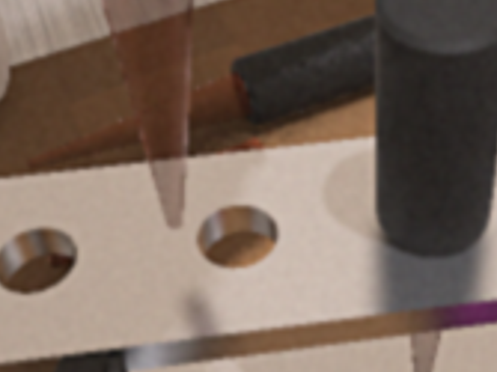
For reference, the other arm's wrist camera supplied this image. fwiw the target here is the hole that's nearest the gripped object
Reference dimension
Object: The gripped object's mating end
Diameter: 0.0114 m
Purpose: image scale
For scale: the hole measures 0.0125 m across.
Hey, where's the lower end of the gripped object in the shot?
(175,222)
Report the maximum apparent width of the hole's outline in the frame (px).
82 px
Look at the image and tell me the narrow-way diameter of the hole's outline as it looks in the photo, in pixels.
63 px
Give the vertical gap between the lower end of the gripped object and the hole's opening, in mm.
9.6 mm
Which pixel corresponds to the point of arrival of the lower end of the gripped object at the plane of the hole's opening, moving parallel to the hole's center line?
(185,263)
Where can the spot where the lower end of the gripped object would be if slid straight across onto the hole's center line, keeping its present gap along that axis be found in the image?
(230,194)
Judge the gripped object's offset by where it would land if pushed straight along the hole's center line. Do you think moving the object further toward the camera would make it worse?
Yes
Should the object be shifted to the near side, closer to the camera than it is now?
No
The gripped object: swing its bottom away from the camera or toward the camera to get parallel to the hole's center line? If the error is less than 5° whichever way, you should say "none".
toward
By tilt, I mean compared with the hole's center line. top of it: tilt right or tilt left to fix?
left
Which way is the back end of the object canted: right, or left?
It's canted right.
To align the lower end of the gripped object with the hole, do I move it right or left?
right
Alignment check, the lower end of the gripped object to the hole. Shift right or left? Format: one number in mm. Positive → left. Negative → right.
-8.5
